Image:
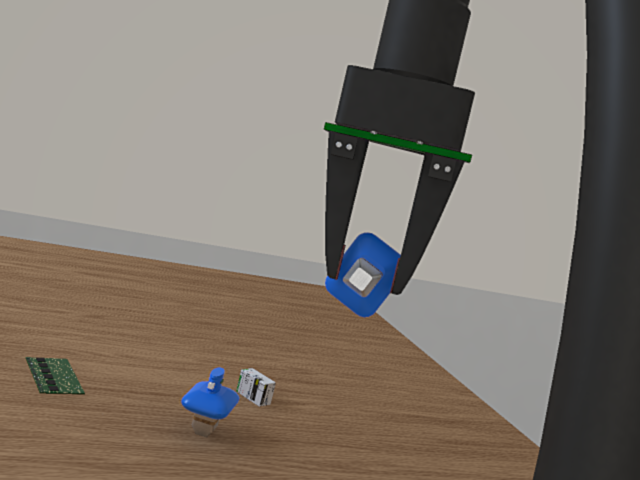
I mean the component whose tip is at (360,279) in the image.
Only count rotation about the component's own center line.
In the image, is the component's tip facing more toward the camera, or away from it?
Toward
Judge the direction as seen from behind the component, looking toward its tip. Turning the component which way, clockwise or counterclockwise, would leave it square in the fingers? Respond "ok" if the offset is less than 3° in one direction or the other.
Clockwise
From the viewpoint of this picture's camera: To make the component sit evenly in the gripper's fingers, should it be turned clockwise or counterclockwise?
Counterclockwise
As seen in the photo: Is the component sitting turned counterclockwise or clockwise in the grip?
Clockwise
